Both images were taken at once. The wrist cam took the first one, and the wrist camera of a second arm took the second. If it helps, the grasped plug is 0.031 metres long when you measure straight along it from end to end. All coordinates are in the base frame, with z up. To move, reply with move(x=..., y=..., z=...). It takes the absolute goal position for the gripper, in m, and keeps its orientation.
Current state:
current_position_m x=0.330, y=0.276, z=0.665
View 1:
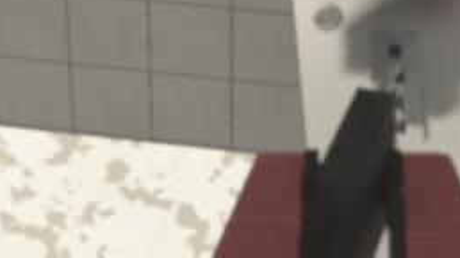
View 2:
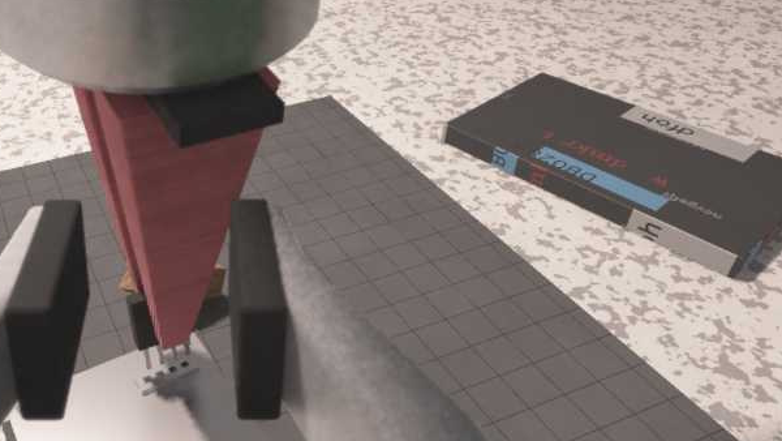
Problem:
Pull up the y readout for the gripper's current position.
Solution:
0.276
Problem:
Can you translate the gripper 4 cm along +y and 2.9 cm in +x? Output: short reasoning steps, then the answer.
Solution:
Now at x=0.330, y=0.276, z=0.665
Move by x=0.029, y=0.040, z=0.000
x: 0.330 + 0.029 = 0.359
y: 0.276 + 0.040 = 0.316
z: 0.665 + 0.000 = 0.665
Final answer: move(x=0.359, y=0.316, z=0.665)
